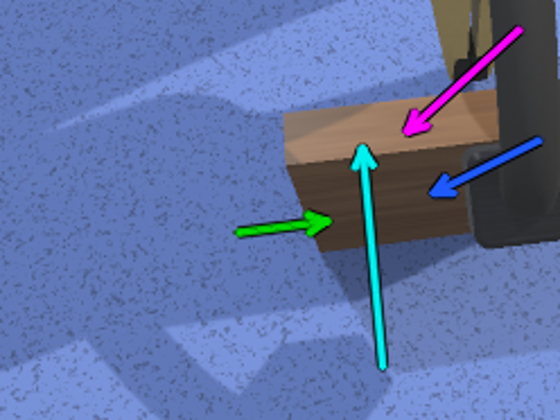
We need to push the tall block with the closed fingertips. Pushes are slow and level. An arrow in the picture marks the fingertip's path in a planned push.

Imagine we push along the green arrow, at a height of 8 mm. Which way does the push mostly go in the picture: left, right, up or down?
right

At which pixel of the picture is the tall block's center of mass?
(407, 177)

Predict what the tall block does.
It slides along with almost no turn.
